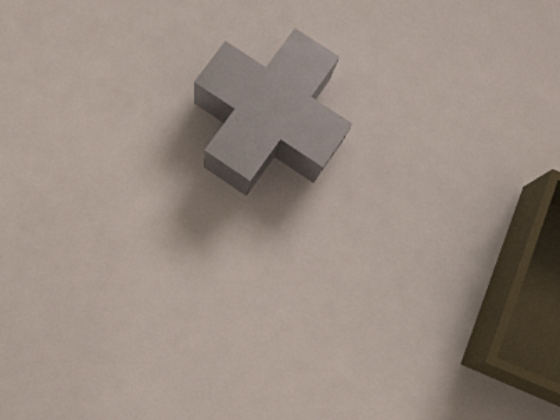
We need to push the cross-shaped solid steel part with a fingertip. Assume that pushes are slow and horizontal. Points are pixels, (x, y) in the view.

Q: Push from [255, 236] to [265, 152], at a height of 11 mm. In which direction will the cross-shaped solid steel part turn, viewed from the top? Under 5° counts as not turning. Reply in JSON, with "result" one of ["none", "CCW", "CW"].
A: {"result": "CW"}
